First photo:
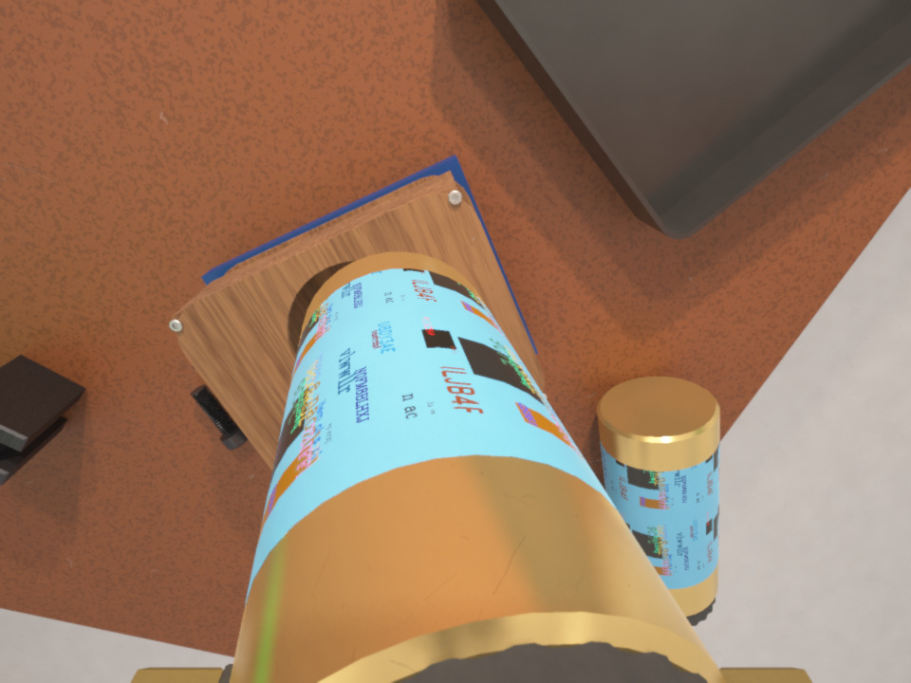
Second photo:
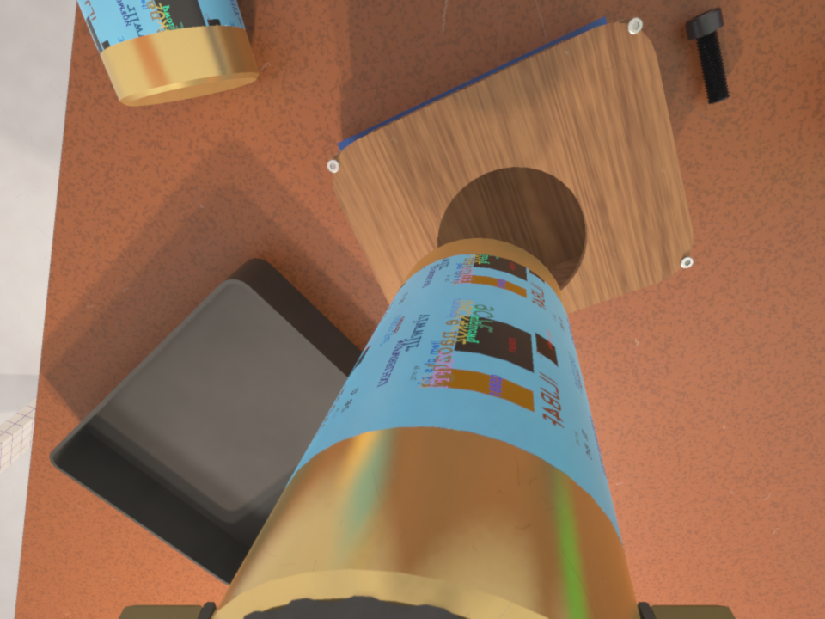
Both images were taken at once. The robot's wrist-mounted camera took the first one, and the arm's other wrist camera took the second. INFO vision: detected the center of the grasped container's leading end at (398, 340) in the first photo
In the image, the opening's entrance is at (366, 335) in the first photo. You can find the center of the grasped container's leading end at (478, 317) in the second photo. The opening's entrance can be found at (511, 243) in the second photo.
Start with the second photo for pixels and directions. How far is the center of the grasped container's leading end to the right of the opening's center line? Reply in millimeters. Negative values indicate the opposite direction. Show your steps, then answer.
Leading end at (478, 317), opening at (511, 243)
Gap along the axis ≈ 44.2 mm
Pushed straight in, it lands at (472, 278)
Its miss has a component of 46.2 px to the left
Scale that way ≈ 2.17 px/mm
Offset = 46.2 / 2.17 = 21.3 mm
So: -21.3
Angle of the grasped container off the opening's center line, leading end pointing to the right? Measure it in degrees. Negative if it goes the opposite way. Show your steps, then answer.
Leading end at (478, 317)
50 mm back along its center line: (468, 387)
If it were straight, that would be at (488, 388)
The difference has a component of 19.5 px to the left
At about 3.32 px/mm, that's 19.5 / 3.32 = 5.9 mm
Its rear end leans asin(5.9 / 50) = 7° that way, so its leading end points to the right
So: 7
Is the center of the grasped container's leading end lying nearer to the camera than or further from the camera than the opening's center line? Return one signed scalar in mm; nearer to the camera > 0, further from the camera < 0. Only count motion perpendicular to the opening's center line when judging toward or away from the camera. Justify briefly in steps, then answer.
The second photo: leading end at (478, 317), opening at (511, 243)
The first photo: leading end at (398, 340), opening at (366, 335)
Let g be the gap along the axis, d the offset away from the second photo's camera, and s the offset to the right in the second photo
s ≈ -21.3 mm
In the second photo it looks 21.4 mm out along the axis: 0.31 g + 0.94 d + 0.14 s = 21.4
In the first photo it looks -0.9 mm out along the axis: 0.42 g - 0.75 d + 0.51 s = -0.9
Solving: g = 44.1 mm, d = 11.4 mm
So: -11.4
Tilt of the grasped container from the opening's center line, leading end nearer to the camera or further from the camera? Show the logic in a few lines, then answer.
Leading end at (478, 317)
50 mm back along its center line: (468, 387)
If it were straight, that would be at (488, 388)
The difference has a component of 5.7 px nearer to the camera
At about 2.82 px/mm, that's 5.7 / 2.82 = 2.0 mm
Its rear end leans asin(2.0 / 50) = 2° that way, so its leading end points further from the camera
So: further
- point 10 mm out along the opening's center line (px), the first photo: (363, 345)
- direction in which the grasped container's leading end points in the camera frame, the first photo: [-0.18, -0.42, 0.89]
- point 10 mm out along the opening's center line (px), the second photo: (514, 250)
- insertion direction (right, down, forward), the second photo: [0.06, -0.42, 0.90]
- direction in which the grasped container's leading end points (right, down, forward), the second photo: [0.18, -0.42, 0.89]
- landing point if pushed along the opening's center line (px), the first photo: (402, 298)
